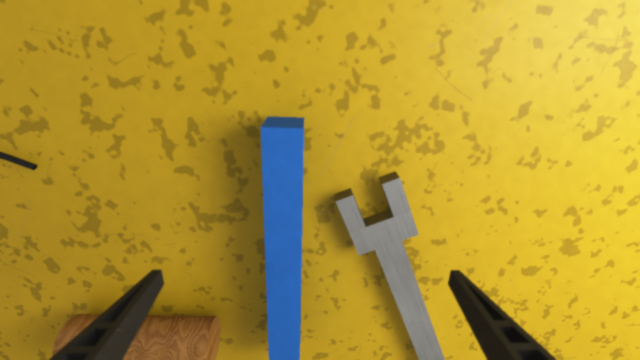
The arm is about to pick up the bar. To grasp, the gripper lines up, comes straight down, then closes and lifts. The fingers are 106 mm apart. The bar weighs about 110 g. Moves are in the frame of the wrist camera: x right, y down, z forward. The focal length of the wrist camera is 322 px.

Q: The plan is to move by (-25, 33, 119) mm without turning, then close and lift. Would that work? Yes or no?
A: Yes
